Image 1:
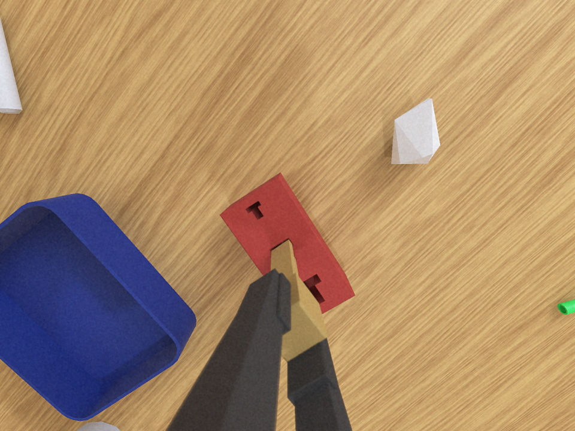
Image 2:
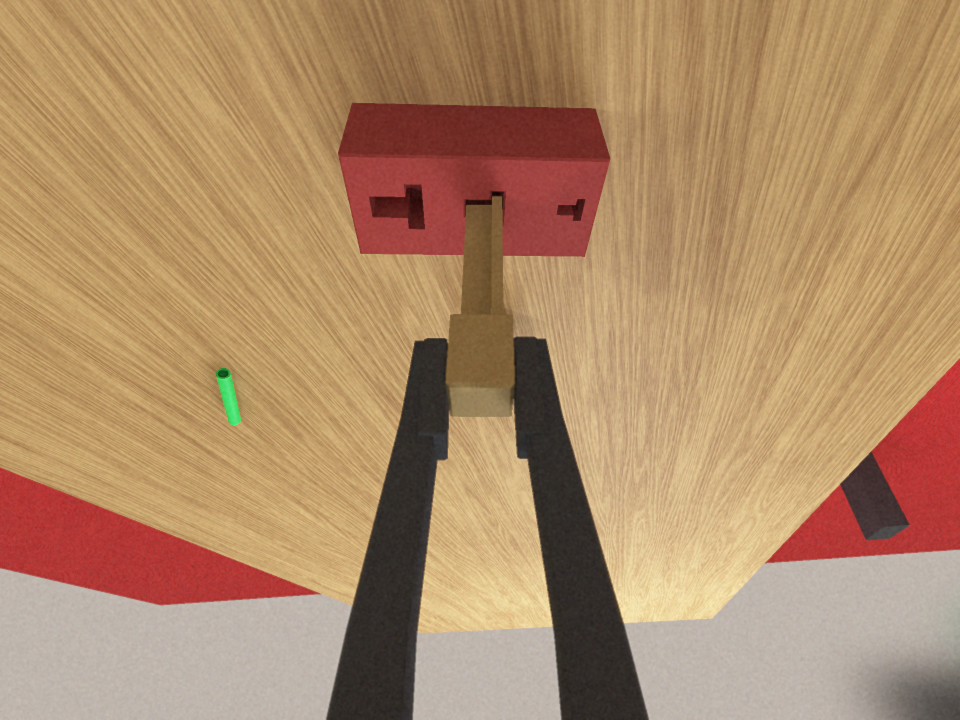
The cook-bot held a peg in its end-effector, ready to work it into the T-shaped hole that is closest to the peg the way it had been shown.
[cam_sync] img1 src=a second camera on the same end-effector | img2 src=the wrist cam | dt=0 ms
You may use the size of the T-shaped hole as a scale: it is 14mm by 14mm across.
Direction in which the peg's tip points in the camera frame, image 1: [-0.04, -0.25, 0.97]
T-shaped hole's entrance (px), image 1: (284, 253)
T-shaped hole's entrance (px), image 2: (484, 208)
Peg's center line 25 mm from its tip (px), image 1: (287, 269)
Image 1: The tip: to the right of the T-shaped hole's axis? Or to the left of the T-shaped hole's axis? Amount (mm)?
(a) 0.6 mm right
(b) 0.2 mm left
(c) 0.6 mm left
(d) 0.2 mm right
a
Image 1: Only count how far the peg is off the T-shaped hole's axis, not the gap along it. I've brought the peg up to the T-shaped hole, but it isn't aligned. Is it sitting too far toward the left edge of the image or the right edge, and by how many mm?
The right edge, 0.6 mm
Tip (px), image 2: (484, 211)
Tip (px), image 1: (286, 253)
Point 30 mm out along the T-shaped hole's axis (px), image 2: (485, 263)
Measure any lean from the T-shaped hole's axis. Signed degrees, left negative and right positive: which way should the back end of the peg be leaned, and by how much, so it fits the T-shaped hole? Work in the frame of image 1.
-2.4°
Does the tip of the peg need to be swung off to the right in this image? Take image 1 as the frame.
Yes.
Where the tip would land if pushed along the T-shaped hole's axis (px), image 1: (286, 253)
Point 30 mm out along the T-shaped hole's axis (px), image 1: (284, 272)
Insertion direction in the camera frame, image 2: [-0.02, -0.82, 0.58]
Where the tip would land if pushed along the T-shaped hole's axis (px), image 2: (484, 210)
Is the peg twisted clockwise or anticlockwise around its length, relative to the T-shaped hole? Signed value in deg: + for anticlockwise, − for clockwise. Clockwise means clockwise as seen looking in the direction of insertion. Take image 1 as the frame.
2.1
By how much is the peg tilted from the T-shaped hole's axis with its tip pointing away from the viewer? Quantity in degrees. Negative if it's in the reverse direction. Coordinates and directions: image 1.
-0.3
